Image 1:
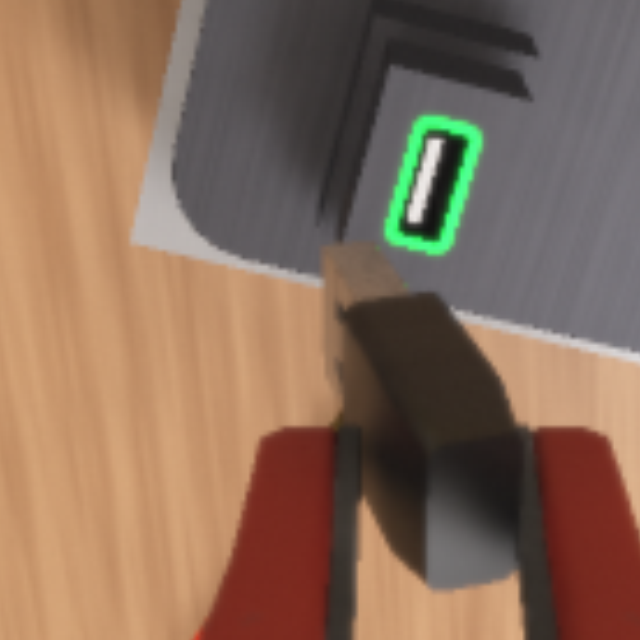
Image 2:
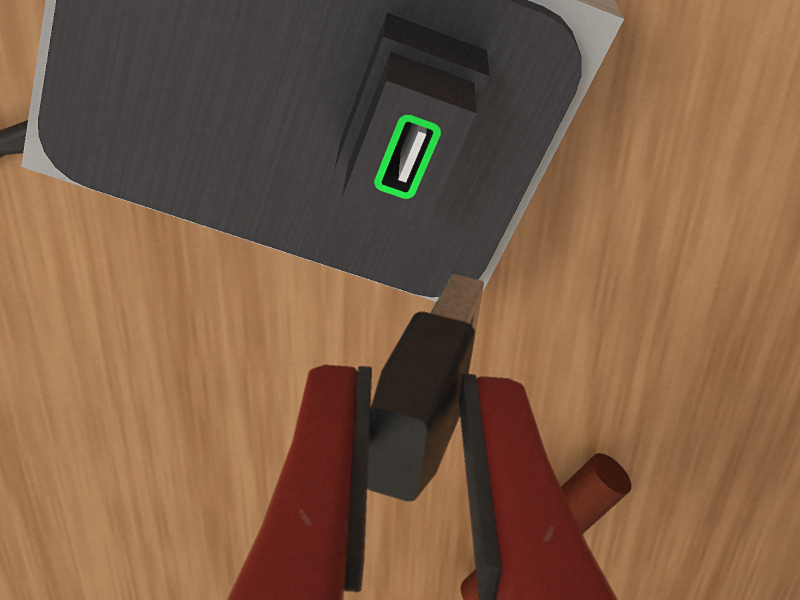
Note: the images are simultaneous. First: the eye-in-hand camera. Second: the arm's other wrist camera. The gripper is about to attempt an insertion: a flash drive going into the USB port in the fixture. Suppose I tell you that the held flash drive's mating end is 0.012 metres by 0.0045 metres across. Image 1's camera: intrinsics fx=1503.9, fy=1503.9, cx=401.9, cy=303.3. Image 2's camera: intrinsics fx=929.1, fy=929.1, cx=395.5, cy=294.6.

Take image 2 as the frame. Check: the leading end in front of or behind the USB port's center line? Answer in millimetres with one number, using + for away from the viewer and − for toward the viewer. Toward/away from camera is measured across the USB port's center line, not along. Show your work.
Image 2: leading end at [462, 315], USB port at [406, 157]
Image 1: leading end at [348, 308], USB port at [432, 185]
Let g be the gap along the axis, d the offset away from image 2's camera, and s the offset to the right in image 2
s ≈ 8.6 mm
In image 2 it looks 20.3 mm out along the axis: 0.45 g + 0.89 d - 0.05 s = 20.3
In image 1 it looks 8.8 mm out along the axis: 0.32 g - 0.95 d - 0.06 s = 8.8
Solving: g = 39.3 mm, d = 3.4 mm
Answer: +3.4
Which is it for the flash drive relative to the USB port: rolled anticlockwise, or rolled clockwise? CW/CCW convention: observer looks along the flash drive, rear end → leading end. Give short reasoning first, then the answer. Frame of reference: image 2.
Across its leading end, its midline runs from [445, 311] to [478, 319]
Matched to the USB port, that would run from [447, 307] to [477, 322]
So it's rolled about 15° anticlockwise
Answer: anticlockwise
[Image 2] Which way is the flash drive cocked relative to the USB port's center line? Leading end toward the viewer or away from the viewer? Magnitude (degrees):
away, 5°
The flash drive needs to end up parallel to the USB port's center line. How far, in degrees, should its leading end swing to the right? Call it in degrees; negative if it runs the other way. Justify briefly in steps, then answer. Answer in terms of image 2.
Leading end at [462, 315]
30 mm back along its center line: [395, 452]
If it were straight, that would be at [466, 479]
The difference has a component of 72.0 px to the left
At about 9.34 px/mm, that's 72.0 / 9.34 = 7.7 mm
Its rear end leans asin(7.7 / 30) = 15° that way, so its leading end points to the right
Answer: -15
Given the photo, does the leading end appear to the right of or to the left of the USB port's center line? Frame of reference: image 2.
right
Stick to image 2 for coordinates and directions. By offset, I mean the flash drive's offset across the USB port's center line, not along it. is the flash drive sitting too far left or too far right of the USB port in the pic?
too far right
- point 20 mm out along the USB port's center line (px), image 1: [443, 251]
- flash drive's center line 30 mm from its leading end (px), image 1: [470, 508]
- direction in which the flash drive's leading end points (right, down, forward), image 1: [-0.29, -0.43, 0.85]
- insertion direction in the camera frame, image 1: [-0.03, -0.39, 0.92]
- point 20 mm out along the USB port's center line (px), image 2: [402, 218]
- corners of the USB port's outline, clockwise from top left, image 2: [406, 120], [434, 130], [407, 193], [380, 183]
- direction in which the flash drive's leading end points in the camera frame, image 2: [0.30, -0.47, 0.83]
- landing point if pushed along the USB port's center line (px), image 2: [457, 176]
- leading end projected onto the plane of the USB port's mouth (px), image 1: [349, 163]
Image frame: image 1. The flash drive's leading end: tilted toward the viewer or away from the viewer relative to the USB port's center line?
toward
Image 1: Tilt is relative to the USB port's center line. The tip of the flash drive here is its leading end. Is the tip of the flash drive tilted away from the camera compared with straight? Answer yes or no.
no
